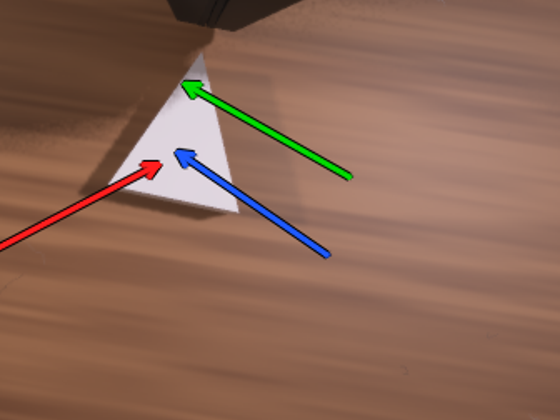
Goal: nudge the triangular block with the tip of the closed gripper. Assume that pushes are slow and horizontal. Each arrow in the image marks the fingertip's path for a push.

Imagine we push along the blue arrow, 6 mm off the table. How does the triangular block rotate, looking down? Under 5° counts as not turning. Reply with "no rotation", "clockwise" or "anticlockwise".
clockwise
